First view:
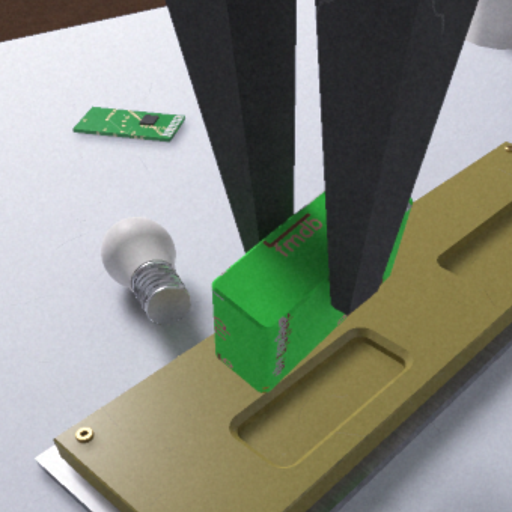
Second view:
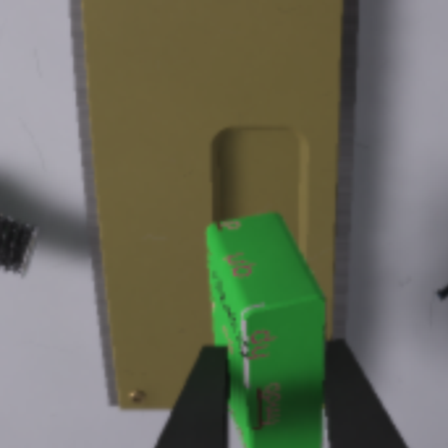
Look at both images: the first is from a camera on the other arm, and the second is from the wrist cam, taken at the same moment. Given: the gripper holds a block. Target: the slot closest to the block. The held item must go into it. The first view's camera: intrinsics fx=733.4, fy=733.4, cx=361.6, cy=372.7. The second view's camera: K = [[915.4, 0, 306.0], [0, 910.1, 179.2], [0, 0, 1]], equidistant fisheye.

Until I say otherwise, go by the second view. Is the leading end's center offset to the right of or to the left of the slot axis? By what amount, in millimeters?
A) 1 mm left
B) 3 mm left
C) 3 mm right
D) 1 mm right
B
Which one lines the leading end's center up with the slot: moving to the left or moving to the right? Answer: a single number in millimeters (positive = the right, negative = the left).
+3
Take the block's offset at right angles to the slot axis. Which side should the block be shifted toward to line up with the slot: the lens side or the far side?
the lens side
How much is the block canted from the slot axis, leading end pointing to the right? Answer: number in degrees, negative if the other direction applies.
-16
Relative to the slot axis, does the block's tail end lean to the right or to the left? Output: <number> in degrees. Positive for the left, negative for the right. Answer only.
-16
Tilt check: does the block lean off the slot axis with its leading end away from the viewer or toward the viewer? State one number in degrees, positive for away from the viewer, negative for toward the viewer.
-9
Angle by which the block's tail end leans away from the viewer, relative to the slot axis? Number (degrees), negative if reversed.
+9
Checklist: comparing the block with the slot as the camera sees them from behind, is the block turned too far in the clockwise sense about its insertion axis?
No
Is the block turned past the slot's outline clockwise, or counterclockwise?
counterclockwise
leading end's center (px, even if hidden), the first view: (307, 311)
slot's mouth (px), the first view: (325, 391)
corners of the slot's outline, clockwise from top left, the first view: (230, 426), (359, 328), (411, 358), (284, 467)
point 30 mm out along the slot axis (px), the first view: (325, 301)
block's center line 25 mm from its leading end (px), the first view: (317, 245)
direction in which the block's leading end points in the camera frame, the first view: [-0.15, 0.46, 0.87]
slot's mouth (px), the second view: (260, 230)
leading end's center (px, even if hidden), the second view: (247, 303)
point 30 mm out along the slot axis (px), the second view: (261, 297)
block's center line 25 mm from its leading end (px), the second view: (283, 384)
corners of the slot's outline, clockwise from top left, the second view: (218, 134), (300, 133), (298, 316), (223, 317)
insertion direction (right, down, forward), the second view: [-0.05, -0.42, 0.91]
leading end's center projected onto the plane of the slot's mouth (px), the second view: (248, 241)
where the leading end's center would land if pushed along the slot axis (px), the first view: (309, 392)
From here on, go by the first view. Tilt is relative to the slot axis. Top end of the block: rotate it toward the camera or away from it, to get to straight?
Away
